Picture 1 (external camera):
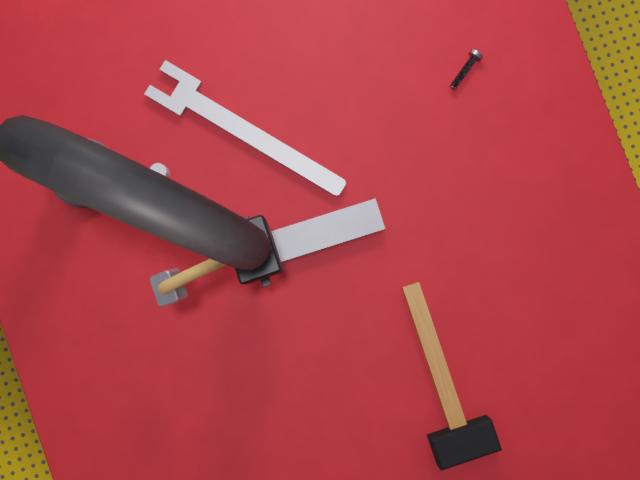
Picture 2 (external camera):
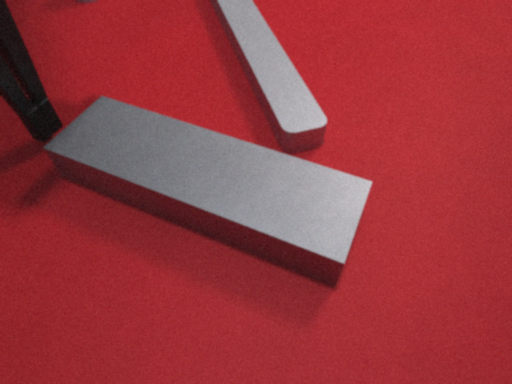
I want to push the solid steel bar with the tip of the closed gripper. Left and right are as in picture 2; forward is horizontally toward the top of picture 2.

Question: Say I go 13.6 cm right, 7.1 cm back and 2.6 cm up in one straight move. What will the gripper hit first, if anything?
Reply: The solid steel bar
